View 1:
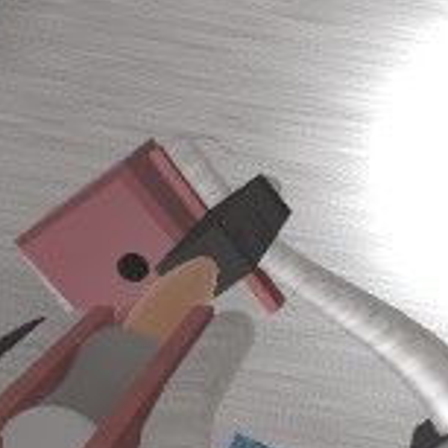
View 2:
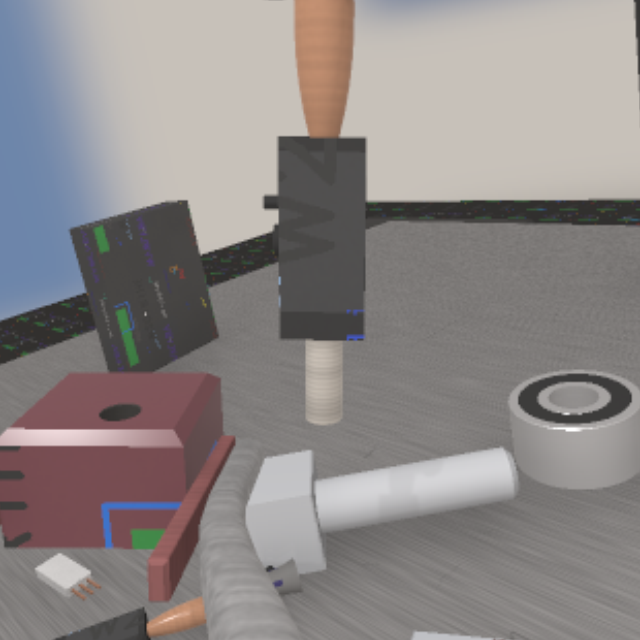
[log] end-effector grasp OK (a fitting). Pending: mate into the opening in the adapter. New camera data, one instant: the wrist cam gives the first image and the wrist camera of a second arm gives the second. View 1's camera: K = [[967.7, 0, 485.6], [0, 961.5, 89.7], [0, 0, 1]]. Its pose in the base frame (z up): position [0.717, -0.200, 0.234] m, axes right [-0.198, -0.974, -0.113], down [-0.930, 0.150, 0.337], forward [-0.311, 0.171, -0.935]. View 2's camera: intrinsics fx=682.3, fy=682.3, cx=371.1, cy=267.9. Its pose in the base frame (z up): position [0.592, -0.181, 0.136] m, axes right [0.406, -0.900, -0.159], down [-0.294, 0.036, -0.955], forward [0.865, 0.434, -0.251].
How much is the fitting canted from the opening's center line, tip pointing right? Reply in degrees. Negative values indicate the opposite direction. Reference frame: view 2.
-1.4
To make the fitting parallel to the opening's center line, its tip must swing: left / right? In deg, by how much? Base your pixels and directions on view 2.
right, 1.4 degrees
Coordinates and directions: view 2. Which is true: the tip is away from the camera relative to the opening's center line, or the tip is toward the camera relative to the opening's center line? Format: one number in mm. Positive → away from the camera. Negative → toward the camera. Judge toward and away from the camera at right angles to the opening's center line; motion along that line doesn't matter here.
-8.3
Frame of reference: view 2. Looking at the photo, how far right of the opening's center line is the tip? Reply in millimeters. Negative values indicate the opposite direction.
25.8
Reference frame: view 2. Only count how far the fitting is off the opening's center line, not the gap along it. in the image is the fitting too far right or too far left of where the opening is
too far right
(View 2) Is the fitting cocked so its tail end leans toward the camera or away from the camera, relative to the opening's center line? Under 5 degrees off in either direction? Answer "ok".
ok
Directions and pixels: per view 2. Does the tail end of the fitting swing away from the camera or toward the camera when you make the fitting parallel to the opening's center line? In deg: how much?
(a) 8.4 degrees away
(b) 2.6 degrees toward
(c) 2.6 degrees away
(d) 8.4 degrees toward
b
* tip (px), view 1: [268, 188]
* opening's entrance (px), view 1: [132, 267]
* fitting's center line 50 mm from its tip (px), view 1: [165, 318]
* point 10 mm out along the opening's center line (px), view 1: [110, 294]
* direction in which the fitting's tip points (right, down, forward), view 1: [0.01, -0.19, 0.98]
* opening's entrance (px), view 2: [120, 411]
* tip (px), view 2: [323, 417]
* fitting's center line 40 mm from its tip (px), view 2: [324, 98]
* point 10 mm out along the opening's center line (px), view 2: [113, 340]
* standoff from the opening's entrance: 0.3 mm
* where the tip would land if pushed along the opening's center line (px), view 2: [323, 419]
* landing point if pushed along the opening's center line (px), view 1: [268, 188]
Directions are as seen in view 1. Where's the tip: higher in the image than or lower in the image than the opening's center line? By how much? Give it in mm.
higher, 13.9 mm
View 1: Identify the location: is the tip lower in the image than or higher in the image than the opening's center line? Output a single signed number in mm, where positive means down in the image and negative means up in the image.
-13.9
